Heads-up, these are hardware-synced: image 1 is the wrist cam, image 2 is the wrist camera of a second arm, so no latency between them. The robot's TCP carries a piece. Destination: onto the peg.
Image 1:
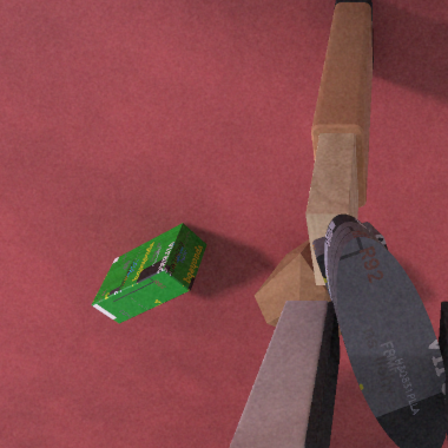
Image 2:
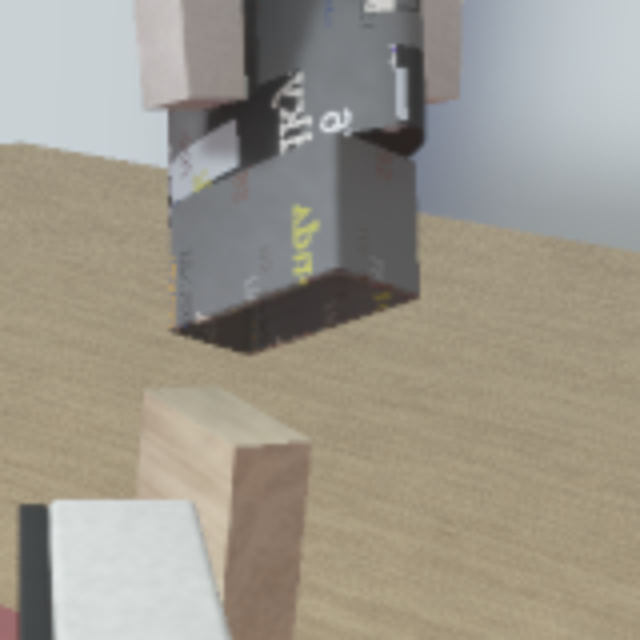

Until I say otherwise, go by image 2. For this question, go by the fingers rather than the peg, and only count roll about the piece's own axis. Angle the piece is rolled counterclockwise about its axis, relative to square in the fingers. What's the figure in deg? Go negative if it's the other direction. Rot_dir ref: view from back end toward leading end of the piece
17.5
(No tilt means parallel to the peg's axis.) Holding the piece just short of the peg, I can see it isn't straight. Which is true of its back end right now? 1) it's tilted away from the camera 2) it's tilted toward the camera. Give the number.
1
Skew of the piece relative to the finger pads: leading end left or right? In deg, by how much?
left, 11.0°
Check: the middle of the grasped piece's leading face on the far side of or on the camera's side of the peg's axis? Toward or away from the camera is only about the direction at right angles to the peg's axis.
far side
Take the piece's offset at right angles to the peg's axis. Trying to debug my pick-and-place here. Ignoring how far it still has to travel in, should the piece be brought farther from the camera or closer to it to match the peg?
Closer
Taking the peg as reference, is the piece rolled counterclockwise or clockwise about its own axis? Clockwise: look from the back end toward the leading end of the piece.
counterclockwise
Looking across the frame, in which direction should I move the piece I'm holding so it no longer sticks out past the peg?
To the left.
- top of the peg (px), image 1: [331, 252]
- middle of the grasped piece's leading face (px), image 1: [359, 286]
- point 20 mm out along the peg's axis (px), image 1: [324, 314]
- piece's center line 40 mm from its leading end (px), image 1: [395, 354]
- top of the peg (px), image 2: [224, 414]
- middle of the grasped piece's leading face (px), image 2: [290, 316]
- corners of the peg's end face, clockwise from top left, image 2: [143, 390], [215, 385], [313, 441], [234, 447]
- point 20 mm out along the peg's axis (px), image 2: [238, 243]
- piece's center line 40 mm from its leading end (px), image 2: [287, 4]
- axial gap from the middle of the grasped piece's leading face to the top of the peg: 11.4 mm
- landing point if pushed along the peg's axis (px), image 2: [282, 411]
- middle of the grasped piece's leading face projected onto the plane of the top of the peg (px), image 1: [361, 252]
